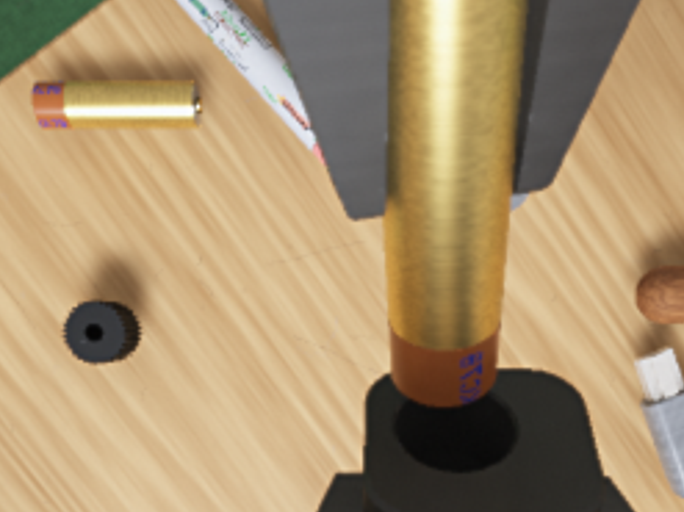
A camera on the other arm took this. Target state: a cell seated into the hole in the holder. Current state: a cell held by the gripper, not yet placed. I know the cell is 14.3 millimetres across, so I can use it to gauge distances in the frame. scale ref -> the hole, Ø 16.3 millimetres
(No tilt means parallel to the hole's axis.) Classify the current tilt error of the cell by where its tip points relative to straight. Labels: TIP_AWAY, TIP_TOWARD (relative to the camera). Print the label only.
TIP_AWAY

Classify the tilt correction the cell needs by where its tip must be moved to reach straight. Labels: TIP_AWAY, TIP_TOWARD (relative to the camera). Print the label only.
TIP_TOWARD

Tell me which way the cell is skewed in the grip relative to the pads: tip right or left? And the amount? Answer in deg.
Right, 2°

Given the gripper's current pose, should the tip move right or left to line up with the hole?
Right

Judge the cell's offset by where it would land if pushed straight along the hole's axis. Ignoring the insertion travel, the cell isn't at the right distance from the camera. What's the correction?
Bring it closer to the camera.

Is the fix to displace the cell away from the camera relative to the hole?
No

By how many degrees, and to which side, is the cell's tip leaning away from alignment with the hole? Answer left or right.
4 degrees, right

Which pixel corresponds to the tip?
[443, 370]

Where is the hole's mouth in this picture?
[455, 424]

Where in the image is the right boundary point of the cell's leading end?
[496, 373]

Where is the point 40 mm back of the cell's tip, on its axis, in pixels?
[447, 73]

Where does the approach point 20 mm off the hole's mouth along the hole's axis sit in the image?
[469, 305]

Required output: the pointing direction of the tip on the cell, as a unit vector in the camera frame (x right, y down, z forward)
[0.04, 0.67, 0.74]

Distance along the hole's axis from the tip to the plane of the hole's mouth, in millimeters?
5.0 mm

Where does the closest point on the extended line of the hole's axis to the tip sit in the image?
[458, 397]

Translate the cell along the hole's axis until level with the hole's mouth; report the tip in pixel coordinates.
[441, 397]
